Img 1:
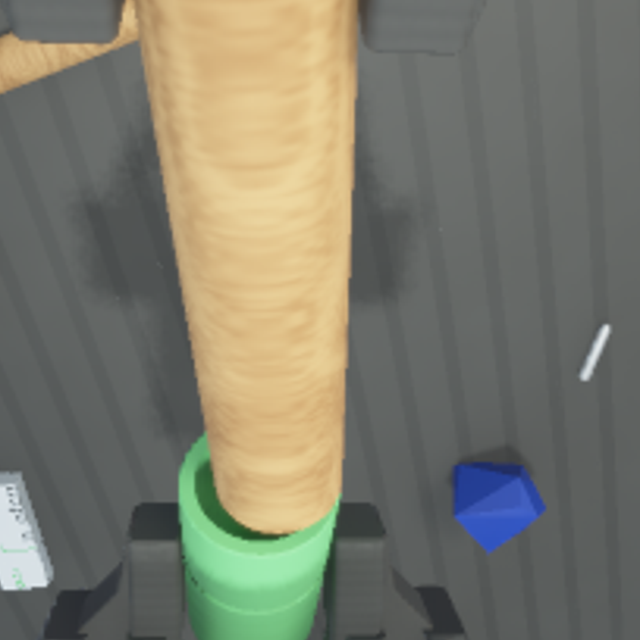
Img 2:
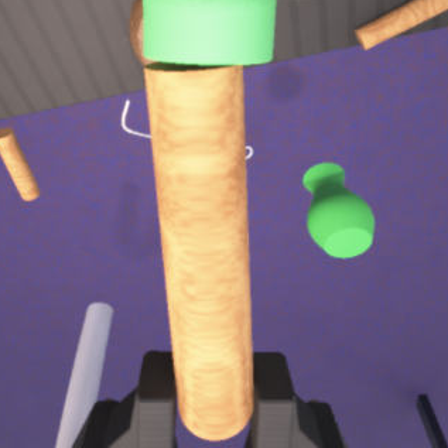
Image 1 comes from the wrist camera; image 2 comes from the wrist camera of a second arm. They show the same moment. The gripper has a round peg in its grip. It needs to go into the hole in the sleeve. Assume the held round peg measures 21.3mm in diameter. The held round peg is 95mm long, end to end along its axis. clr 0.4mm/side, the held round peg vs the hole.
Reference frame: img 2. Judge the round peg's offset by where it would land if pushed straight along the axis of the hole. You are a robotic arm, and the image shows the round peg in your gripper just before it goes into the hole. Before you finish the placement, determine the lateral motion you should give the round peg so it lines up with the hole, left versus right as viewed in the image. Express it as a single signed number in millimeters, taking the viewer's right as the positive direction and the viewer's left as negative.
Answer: +3.1 mm
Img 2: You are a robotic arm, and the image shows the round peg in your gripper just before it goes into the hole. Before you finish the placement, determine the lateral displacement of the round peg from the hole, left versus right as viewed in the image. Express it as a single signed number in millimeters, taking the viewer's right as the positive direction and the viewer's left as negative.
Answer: -3.1 mm
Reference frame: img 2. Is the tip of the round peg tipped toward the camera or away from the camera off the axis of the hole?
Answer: toward
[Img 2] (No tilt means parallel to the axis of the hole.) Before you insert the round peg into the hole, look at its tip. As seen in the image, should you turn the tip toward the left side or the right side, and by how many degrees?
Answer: The right side, 5 degrees
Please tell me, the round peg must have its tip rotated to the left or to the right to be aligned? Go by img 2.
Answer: To the right.
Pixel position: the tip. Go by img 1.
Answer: [278, 475]
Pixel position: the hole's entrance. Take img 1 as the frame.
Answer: [259, 480]
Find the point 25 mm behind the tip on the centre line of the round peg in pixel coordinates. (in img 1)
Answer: [272, 383]
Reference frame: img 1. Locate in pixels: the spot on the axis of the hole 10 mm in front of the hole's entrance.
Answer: [261, 449]
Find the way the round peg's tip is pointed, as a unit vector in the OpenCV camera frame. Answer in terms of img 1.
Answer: [0.05, 0.68, 0.73]
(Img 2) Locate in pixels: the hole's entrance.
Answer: [208, 57]
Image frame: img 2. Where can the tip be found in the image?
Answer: [193, 63]
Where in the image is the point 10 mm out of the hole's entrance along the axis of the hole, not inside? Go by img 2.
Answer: [206, 102]
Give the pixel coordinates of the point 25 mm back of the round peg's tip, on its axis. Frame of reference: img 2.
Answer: [200, 169]
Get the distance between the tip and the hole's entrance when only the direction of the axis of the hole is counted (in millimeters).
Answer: 1.4
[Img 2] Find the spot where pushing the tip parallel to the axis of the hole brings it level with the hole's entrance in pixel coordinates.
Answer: [193, 57]
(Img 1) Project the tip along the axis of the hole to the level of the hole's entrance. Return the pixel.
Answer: [277, 479]
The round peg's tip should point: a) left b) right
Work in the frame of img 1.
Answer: a
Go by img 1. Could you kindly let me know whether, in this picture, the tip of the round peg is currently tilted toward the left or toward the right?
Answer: The tip is tilted toward the right.
